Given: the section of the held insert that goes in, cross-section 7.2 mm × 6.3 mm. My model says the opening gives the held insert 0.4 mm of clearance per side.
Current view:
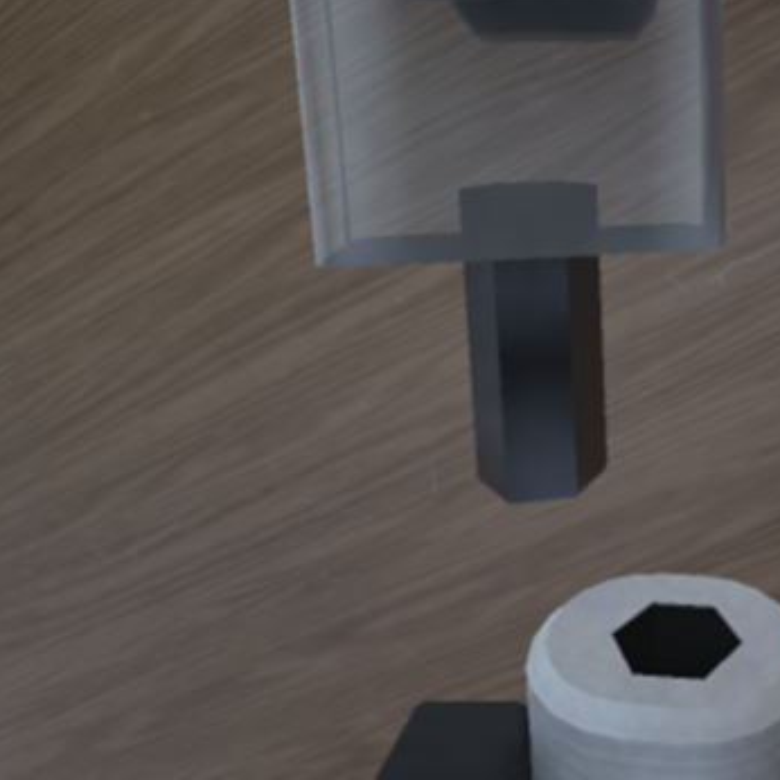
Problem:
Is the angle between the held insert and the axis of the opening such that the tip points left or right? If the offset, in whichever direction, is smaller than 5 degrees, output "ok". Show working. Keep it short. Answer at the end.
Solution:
Tip at [543, 475]
20 mm back along its center line: [524, 116]
If it were straight, that would be at [529, 117]
The difference has a component of 3.2 px left
At about 19.22 px/mm, that's 3.2 / 19.22 = 0.2 mm
Its back end leans asin(0.2 / 20) = 1° that way, so its tip points right
=> ok
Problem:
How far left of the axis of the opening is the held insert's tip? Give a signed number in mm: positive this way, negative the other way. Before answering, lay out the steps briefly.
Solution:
Tip at [543, 475], opening at [676, 638]
Gap along the axis ≈ 12.5 mm
Pushed straight in, it lands at [551, 679]
Its miss has a component of 125.6 px left
Scale that way ≈ 16.56 px/mm
Offset = 125.6 / 16.56 = 7.6 mm
=> 7.6
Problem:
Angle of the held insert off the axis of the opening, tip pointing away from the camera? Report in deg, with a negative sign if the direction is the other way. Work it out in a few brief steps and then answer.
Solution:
If it were straight, the held insert would be seen about 66° from end-on
It's seen about 64° from end-on
Its back end leans 66 - 64 = 2° towards the camera, so its tip points away from the camera
=> 2
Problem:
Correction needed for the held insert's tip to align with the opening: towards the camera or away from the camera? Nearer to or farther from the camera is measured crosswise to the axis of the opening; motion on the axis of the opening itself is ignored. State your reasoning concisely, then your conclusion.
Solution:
Tip at [543, 475], opening at [676, 638]
Gap along the axis ≈ 12.5 mm
Pushed straight in, it lands at [551, 679]
Its miss has a component of 31.4 px towards the camera
Scale that way ≈ 10.8 px/mm
Offset = 31.4 / 10.8 = 2.9 mm
=> away
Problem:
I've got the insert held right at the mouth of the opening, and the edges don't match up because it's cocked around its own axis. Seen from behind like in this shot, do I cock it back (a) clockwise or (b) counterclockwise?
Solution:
a
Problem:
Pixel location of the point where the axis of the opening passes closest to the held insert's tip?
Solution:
[672, 448]
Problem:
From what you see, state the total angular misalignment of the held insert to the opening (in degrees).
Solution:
2
